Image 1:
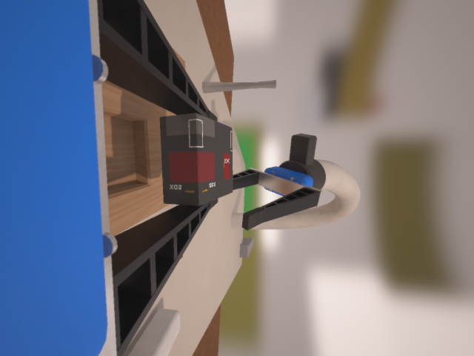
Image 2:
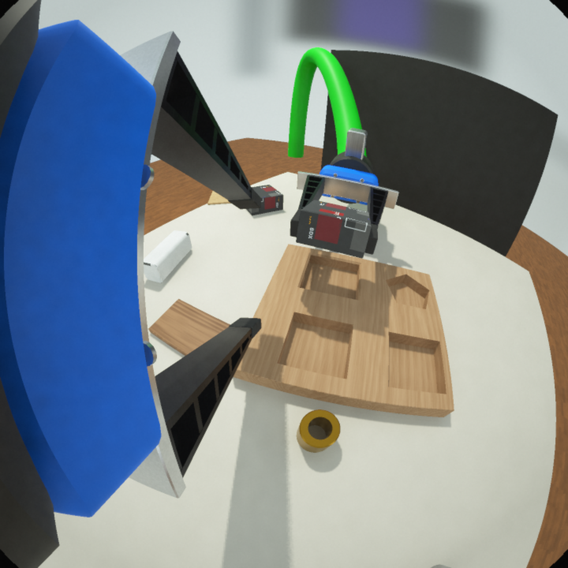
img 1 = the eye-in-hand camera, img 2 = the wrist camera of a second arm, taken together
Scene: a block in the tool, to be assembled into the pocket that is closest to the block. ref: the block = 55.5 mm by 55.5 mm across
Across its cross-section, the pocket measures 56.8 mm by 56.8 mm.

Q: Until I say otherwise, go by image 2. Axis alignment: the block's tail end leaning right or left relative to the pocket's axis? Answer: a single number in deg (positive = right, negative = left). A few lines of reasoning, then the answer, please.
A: Leading end at (332, 240)
20 mm back along its center line: (337, 219)
If it were straight, that would be at (336, 220)
The difference has a component of 0.6 px right
At about 1.16 px/mm, that's 0.6 / 1.16 = 0.5 mm
Its tail end leans asin(0.5 / 20) = 1° that way, so its leading end points left
Final answer: +1
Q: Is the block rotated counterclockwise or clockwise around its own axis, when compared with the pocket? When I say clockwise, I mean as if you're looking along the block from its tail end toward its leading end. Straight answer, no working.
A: Clockwise
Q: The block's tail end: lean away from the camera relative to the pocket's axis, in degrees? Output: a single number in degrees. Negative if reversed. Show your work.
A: If it were straight, the block would be seen about 59° from end-on
It's seen about 72° from end-on
Its tail end leans 72 - 59 = 13° away from the camera, so its leading end points toward the camera
Final answer: +13
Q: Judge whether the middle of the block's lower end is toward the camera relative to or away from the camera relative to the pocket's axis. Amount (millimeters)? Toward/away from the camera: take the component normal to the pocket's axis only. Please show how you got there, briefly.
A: Image 2: leading end at (332, 240), pocket at (332, 273)
Image 1: leading end at (186, 160), pocket at (126, 153)
Let g be the gap along the axis, d the offset away from image 2's camera, and s the offset to the right in image 2
s ≈ -6.0 mm
In image 2 it looks 29.6 mm out along the axis: 0.78 g + 0.63 d + 0.01 s = 29.6
In image 1 it looks 39.9 mm out along the axis: 0.81 g - 0.59 d = 39.9
Solving: g = 43.9 mm, d = -7.3 mm
Final answer: Toward, 7.3 mm
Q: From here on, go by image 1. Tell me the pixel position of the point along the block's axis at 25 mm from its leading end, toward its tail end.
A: (214, 160)
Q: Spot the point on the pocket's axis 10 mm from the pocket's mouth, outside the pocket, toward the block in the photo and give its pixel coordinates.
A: (138, 153)
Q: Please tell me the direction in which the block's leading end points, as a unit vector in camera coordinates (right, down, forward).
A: [-0.94, -0.02, 0.35]
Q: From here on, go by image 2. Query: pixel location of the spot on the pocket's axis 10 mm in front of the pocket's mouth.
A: (334, 266)
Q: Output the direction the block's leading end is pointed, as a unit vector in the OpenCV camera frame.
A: [-0.12, 0.85, 0.51]
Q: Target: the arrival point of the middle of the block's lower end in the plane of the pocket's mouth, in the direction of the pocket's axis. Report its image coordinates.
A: (325, 277)
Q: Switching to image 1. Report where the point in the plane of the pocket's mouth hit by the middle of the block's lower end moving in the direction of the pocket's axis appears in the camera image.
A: (133, 160)
